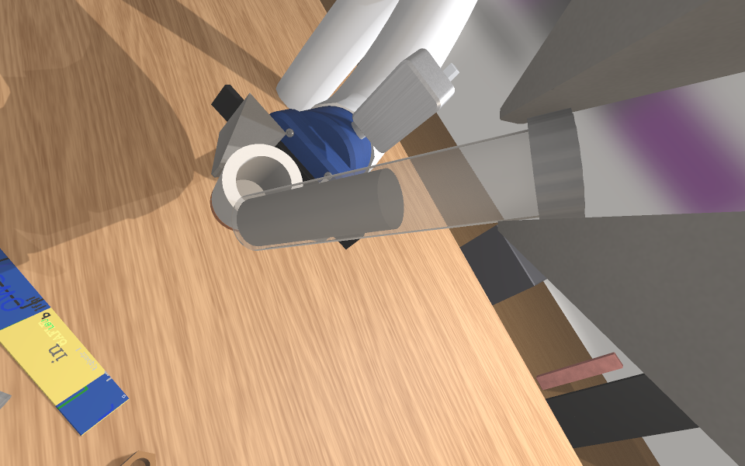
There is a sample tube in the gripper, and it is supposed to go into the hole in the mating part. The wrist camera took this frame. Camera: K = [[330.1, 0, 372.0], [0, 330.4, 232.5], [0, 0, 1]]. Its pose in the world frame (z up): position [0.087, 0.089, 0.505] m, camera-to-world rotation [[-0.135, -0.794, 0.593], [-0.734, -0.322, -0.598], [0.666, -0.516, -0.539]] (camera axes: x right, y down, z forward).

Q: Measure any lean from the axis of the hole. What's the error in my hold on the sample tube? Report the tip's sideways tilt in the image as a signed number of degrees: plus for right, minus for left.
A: -31°
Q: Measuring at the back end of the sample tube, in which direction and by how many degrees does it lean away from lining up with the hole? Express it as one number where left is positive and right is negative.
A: -31°
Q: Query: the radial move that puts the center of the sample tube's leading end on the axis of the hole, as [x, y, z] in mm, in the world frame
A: [15.5, -0.1, 9.8]
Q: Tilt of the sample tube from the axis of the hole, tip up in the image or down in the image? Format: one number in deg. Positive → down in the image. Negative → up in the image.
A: 4
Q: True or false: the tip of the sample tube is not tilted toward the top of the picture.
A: True
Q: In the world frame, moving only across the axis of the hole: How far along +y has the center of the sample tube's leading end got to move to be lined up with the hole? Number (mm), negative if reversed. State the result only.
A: 0
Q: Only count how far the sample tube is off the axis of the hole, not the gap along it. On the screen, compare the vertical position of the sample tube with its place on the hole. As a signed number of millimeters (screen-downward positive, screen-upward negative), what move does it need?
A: -18 mm
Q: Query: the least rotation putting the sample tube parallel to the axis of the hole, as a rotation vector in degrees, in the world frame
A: [-26, -13, -14]
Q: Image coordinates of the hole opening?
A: [264, 182]
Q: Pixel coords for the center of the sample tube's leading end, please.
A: [253, 222]
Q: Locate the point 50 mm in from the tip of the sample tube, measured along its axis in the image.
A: [365, 203]
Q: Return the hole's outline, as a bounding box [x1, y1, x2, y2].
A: [235, 156, 291, 209]
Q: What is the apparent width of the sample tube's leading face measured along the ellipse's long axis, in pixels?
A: 51 px
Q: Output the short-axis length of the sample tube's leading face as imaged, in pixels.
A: 39 px
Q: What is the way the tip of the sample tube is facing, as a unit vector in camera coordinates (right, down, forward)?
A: [-0.88, 0.11, 0.47]
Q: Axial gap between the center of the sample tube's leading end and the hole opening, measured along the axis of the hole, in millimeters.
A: 6 mm
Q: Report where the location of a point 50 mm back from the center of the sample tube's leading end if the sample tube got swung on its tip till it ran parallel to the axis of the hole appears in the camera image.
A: [290, 204]
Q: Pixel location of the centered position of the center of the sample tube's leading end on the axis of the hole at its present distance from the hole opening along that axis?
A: [268, 179]
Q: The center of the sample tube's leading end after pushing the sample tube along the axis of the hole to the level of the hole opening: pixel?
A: [250, 224]
